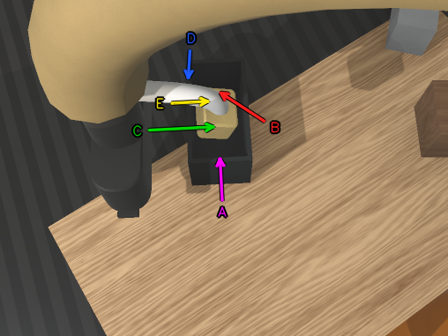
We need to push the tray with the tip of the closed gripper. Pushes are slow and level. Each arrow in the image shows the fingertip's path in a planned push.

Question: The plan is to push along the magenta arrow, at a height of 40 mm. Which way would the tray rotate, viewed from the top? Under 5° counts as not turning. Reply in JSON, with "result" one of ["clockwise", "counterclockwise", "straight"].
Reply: {"result": "straight"}
